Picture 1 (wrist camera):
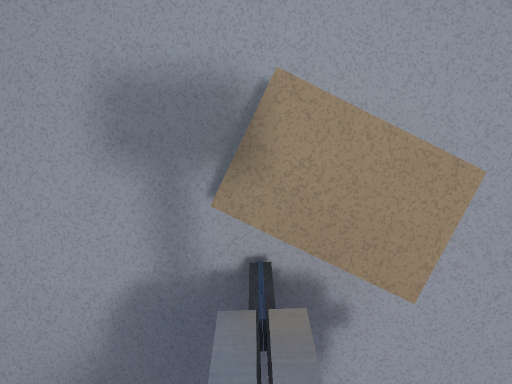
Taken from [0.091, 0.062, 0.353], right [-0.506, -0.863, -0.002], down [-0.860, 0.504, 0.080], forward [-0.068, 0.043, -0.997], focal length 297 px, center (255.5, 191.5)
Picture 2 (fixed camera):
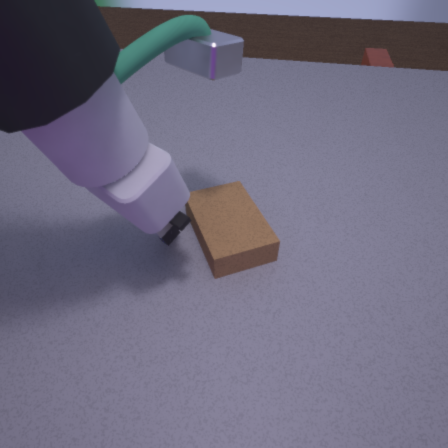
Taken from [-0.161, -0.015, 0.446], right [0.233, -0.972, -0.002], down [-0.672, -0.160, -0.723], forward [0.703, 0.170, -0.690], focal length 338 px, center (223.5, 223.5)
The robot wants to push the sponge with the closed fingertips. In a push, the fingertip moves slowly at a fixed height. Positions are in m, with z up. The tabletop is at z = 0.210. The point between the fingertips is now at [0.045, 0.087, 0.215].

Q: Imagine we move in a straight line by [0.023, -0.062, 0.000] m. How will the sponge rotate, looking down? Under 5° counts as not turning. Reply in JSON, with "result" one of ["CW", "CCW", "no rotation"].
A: {"result": "no rotation"}
